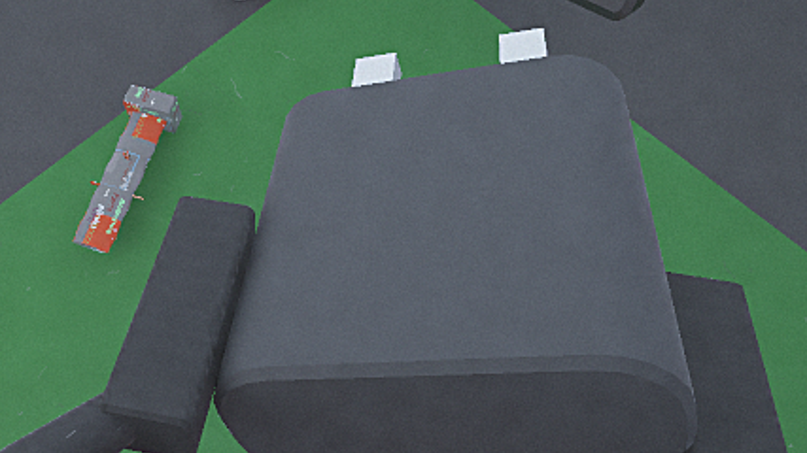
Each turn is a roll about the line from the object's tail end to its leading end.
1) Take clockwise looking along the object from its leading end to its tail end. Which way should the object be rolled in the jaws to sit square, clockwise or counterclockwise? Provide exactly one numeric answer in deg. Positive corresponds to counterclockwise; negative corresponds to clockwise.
20
